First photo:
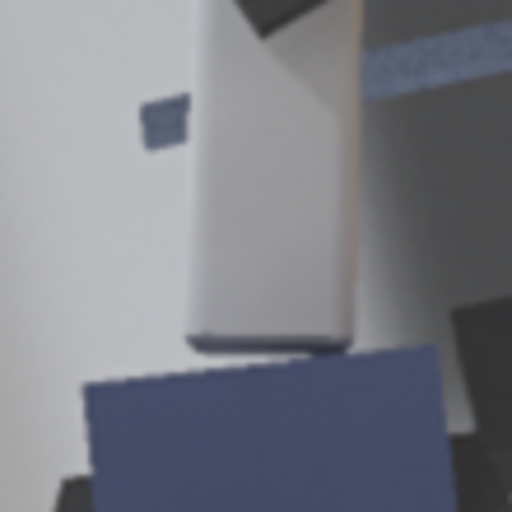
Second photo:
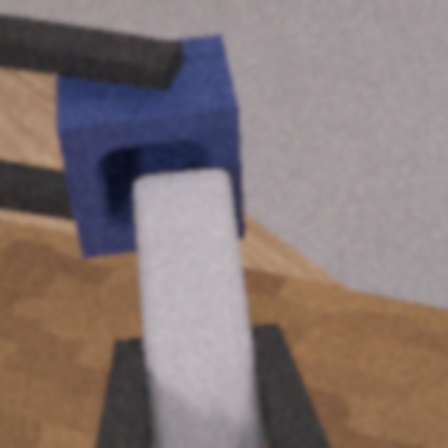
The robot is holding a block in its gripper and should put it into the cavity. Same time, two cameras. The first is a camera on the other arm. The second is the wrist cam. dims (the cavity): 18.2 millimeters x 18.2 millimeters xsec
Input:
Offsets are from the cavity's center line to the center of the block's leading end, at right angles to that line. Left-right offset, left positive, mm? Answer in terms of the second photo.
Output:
-4.5 mm
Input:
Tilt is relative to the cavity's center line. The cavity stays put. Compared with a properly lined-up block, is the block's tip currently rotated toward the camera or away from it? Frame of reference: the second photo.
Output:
The tip is rotated 7.5° toward the camera.
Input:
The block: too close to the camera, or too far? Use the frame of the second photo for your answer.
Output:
Too far
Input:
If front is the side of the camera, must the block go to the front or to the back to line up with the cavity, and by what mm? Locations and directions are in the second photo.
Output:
To the front, 1.2 mm.
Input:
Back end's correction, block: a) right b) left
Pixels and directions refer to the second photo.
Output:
a
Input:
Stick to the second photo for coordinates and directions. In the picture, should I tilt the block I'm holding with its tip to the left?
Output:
Yes
